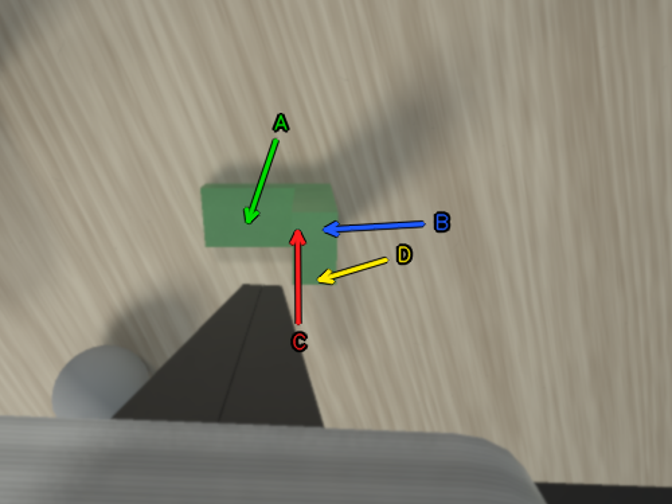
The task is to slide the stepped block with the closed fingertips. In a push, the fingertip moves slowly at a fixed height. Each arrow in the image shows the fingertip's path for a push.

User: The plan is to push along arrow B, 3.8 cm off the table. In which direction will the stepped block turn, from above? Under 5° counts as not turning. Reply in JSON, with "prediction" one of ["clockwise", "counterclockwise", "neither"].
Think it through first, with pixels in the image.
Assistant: The push goes from [422, 223] to [325, 229].
In the image, it goes mostly left.
The center of mass is at [290, 223]. Projected to the push's height, it's at [289, 232].
The push's line passes through the center of mass.
Pushing left, through the center of mass, slides it with almost no turn.
Answer: {"prediction": "neither"}
